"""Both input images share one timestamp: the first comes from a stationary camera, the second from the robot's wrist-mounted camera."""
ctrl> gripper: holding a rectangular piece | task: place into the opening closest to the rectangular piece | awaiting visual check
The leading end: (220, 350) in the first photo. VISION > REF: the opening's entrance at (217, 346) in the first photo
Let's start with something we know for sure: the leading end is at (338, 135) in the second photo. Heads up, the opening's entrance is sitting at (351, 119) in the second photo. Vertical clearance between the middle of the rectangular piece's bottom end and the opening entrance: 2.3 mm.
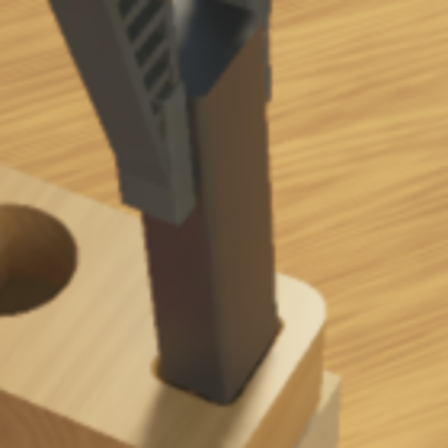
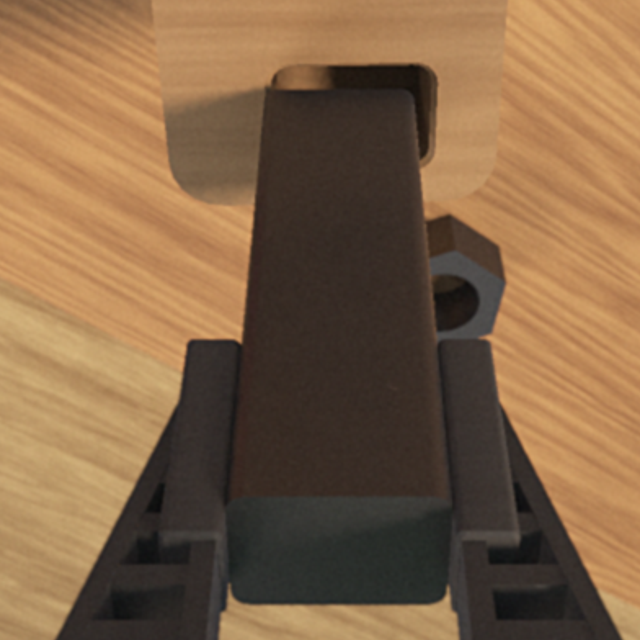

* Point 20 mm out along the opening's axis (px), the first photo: (216, 289)
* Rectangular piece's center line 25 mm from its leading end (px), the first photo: (213, 277)
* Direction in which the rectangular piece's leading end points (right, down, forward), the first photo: [0.03, 0.63, 0.78]
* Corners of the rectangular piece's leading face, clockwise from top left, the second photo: (263, 89), (414, 89), (411, 179), (266, 179)
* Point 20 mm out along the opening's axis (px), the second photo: (355, 186)
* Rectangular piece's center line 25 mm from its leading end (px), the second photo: (338, 217)
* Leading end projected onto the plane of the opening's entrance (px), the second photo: (338, 128)
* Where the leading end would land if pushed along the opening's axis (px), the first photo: (220, 356)
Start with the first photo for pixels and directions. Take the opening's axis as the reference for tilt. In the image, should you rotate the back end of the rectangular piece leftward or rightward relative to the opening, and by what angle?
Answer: Rightward, 2°
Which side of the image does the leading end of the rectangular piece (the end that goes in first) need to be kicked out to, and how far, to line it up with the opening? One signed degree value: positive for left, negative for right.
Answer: 2°
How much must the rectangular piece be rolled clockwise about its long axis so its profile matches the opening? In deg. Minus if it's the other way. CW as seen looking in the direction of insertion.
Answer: -1
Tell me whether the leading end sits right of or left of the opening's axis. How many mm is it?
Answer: 0.5 mm right
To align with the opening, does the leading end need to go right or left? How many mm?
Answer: 0.5 mm left
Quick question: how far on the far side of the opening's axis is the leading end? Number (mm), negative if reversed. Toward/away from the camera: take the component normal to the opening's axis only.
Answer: -2.8
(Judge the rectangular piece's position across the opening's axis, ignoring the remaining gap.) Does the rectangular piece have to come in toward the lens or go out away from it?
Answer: out
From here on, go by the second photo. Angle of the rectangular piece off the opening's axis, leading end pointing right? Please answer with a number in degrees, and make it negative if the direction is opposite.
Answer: 1
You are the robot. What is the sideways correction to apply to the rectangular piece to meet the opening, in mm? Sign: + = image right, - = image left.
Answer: +2.3 mm
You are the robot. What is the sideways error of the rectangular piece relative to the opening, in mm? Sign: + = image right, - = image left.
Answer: -2.3 mm
